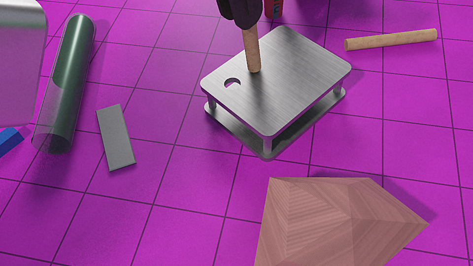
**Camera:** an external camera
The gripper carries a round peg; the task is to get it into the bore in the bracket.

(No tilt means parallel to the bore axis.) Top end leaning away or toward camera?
toward
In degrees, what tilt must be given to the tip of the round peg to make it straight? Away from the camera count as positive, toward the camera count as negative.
-4°
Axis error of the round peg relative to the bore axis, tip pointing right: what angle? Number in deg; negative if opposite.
+5
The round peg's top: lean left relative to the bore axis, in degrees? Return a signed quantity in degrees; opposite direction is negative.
+5
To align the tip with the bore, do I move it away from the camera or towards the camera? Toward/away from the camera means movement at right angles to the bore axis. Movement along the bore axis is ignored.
Towards
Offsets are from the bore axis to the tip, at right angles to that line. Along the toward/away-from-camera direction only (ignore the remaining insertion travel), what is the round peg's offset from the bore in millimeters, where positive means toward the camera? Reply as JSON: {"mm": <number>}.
{"mm": -11.5}
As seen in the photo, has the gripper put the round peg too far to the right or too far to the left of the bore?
It has put it too far to the right.
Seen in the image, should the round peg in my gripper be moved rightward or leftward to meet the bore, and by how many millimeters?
Leftward, 13.8 mm
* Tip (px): x=254, y=67
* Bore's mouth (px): x=232, y=83
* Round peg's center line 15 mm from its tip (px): x=252, y=50
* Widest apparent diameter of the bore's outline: 17 px
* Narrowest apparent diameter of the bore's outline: 12 px
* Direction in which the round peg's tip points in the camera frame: [0.13, 0.53, 0.84]
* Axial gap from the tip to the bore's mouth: 1.4 mm
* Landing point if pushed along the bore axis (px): x=254, y=68
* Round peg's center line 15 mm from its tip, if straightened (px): x=254, y=48
